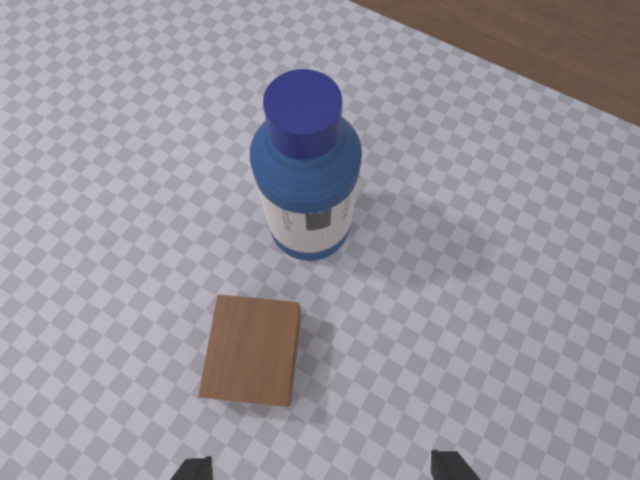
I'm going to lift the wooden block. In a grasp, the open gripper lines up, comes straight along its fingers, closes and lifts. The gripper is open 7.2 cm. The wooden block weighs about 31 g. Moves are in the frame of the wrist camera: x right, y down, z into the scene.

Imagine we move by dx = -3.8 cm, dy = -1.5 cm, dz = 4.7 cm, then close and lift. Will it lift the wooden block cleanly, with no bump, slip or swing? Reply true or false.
false

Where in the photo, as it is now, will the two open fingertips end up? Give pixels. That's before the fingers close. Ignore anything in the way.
[153, 375] and [316, 371]
